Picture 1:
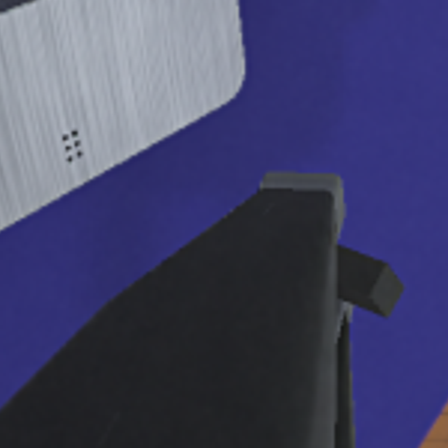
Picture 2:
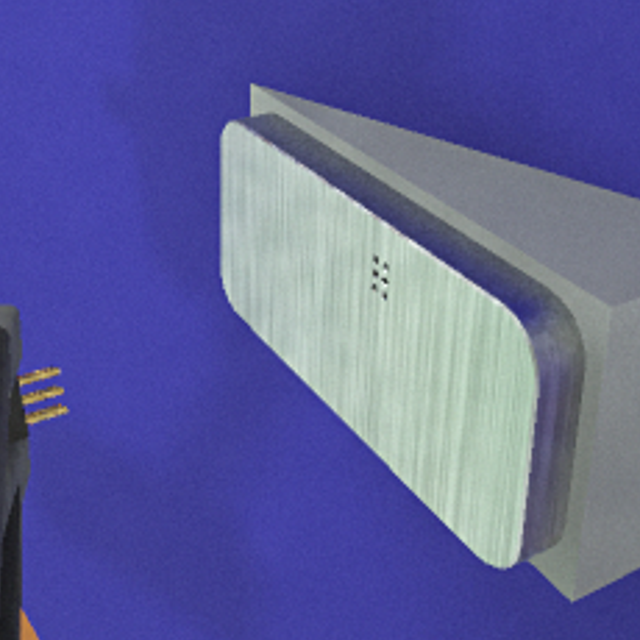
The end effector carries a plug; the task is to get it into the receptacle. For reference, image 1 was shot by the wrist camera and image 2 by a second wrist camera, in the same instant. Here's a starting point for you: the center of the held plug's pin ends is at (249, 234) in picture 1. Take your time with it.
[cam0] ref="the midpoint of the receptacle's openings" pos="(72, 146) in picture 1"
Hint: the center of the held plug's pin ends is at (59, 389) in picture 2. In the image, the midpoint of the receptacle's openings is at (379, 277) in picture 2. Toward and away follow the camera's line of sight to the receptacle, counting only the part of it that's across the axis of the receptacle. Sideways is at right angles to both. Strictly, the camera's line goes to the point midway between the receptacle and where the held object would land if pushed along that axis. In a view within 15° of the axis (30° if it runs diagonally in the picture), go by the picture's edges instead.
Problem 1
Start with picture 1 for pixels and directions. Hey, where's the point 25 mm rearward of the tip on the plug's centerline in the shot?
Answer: (367, 283)

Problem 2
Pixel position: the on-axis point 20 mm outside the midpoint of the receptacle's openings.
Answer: (131, 174)

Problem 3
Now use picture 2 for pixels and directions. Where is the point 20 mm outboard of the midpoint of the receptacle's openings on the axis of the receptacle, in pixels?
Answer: (271, 309)

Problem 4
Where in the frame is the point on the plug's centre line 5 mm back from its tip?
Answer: (24, 400)

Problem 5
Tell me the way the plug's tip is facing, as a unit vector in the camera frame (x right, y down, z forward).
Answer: [0.88, -0.15, 0.44]

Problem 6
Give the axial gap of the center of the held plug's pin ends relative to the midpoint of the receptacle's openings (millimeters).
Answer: 54.5 mm

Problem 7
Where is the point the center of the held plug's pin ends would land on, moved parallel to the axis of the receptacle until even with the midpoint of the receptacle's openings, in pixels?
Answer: (388, 289)

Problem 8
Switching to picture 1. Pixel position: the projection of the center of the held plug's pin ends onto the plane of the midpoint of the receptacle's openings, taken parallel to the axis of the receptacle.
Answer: (63, 147)

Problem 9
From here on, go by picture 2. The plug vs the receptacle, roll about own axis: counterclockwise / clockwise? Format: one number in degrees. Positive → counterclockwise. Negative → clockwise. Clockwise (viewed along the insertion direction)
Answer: 28

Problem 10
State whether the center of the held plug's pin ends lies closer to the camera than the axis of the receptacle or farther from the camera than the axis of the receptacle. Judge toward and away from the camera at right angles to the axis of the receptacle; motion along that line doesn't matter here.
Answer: Closer

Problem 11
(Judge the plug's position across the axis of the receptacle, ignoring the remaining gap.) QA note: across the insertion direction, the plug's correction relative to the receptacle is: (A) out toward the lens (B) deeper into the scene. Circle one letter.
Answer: B

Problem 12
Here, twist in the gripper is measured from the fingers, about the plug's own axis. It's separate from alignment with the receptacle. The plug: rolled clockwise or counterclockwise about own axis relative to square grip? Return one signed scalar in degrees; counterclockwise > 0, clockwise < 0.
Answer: 28

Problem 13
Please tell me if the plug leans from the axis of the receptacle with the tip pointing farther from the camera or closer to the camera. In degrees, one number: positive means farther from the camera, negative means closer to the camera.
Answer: 0
